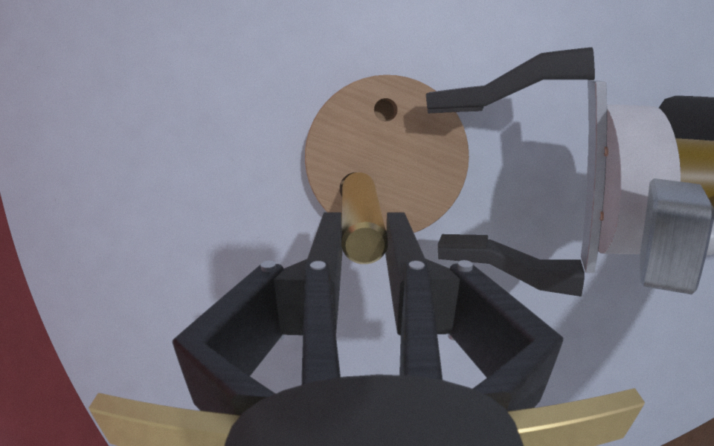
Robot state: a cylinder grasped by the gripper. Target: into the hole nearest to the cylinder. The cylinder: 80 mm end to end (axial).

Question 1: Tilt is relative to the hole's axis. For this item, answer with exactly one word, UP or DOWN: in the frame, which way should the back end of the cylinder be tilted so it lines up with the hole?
UP
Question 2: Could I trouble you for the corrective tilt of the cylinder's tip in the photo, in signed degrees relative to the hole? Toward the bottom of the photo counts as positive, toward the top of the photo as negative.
+6°
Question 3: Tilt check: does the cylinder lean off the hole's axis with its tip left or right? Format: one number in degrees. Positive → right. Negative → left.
-2
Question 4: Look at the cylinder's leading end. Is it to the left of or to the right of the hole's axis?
right
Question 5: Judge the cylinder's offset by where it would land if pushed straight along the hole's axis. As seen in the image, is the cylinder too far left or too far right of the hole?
Too far right
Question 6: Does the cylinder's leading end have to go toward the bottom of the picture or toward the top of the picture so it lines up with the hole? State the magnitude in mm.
2.1 mm down
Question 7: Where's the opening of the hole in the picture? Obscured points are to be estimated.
[355, 188]
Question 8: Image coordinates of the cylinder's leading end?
[358, 187]
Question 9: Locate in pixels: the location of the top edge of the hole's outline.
[355, 172]
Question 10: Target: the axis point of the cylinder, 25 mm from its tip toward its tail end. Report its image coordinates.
[360, 200]
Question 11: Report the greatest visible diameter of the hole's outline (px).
33
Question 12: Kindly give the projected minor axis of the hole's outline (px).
32
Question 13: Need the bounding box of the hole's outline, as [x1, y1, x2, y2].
[339, 172, 372, 204]
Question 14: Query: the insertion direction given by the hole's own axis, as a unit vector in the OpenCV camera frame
[0.00, -0.28, 0.96]
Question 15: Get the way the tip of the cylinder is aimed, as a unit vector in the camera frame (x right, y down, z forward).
[-0.03, -0.38, 0.92]
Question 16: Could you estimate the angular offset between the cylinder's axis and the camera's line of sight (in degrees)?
17
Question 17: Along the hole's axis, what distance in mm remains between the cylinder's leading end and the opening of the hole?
Unclear from nearly end-on: about 0 to 11 mm. A look from the side would settle it.
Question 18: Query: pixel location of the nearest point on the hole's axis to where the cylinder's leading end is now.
[355, 190]
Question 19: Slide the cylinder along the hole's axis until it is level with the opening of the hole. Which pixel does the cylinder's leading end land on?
[358, 185]
